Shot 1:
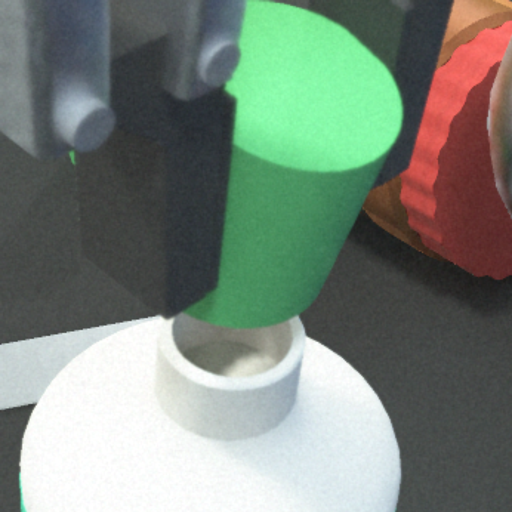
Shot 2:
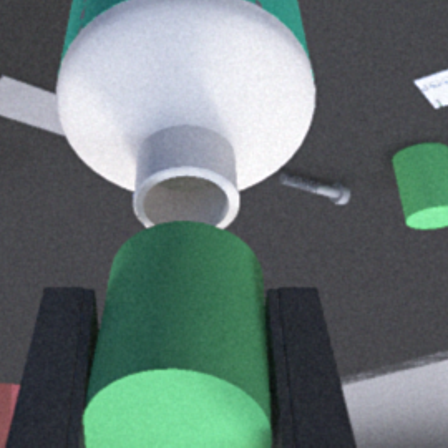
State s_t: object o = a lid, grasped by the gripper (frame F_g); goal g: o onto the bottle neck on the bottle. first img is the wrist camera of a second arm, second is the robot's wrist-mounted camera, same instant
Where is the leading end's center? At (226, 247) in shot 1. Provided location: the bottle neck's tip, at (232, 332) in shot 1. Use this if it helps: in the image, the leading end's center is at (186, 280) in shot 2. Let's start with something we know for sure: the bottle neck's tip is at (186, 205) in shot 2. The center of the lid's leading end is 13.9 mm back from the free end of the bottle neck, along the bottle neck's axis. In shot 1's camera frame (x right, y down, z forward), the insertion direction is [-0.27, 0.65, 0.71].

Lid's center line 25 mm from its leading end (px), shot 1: (281, 111)
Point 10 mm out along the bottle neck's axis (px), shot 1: (239, 280)
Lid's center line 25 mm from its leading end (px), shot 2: (178, 407)
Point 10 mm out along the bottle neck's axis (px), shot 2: (186, 251)
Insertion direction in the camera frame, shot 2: [0.00, -0.62, 0.79]
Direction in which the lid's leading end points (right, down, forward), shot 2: [0.05, -0.46, 0.89]
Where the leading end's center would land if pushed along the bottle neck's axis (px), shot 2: (186, 215)
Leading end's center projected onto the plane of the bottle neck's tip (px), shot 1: (218, 321)
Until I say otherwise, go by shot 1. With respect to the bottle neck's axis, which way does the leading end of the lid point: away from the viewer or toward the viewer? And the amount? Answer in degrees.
Away, 5°
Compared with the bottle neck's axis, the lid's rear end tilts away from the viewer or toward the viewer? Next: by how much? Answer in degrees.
Toward, 5°
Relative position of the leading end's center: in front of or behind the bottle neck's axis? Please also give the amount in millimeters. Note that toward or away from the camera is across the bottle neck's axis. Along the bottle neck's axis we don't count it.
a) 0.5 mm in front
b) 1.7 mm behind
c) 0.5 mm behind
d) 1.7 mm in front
b
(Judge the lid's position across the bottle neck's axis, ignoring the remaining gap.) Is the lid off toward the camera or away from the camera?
away from the camera
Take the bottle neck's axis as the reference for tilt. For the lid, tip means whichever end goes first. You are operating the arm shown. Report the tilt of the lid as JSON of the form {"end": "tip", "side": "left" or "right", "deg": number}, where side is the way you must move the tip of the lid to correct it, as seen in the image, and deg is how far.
{"end": "tip", "side": "right", "deg": 10}
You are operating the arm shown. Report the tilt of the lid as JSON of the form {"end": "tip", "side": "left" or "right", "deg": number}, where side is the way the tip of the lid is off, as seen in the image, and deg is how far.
{"end": "tip", "side": "left", "deg": 10}
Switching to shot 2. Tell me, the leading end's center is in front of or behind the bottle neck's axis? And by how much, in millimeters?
Behind, 2.6 mm
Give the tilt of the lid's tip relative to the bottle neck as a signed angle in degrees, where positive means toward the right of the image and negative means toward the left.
+3°
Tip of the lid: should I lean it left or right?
Left.
